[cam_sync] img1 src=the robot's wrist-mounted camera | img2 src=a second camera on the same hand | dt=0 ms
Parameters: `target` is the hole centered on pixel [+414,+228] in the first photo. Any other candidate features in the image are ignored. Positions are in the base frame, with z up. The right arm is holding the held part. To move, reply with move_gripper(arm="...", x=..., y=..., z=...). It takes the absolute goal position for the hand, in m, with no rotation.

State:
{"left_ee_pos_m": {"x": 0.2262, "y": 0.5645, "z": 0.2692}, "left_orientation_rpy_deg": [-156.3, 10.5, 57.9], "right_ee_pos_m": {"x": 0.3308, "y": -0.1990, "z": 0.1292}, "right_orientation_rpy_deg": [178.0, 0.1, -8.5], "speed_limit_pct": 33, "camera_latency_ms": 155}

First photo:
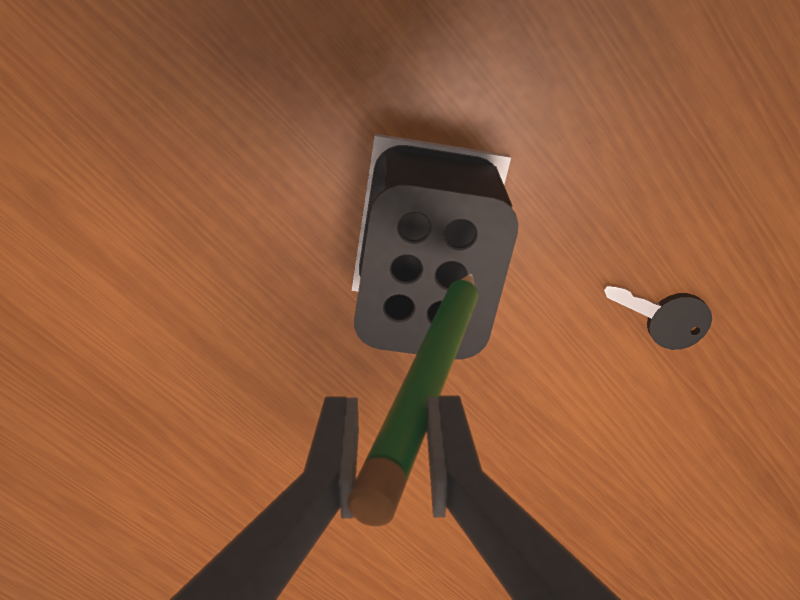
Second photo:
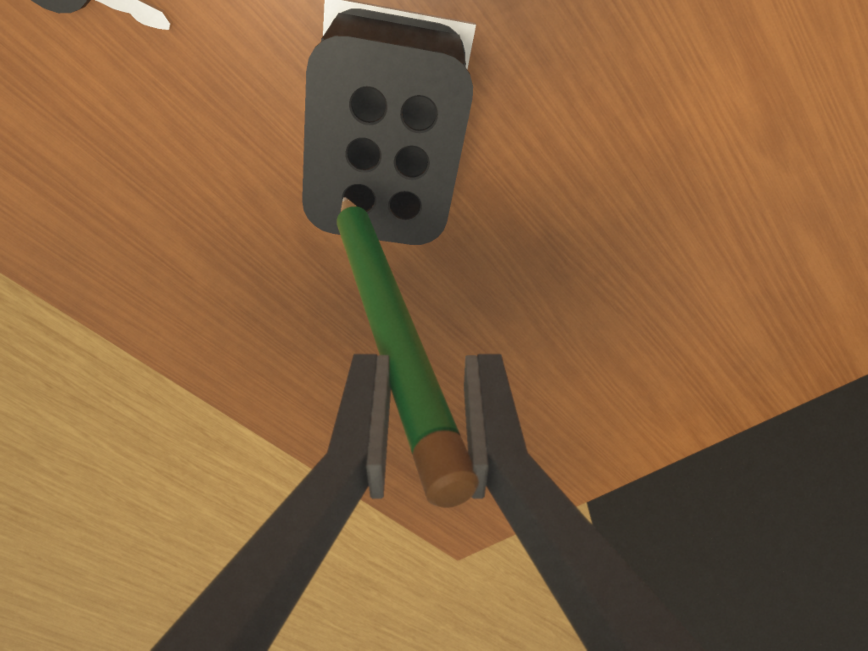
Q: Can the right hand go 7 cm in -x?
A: move_gripper(arm="right", x=0.2608, y=-0.1990, z=0.1292)
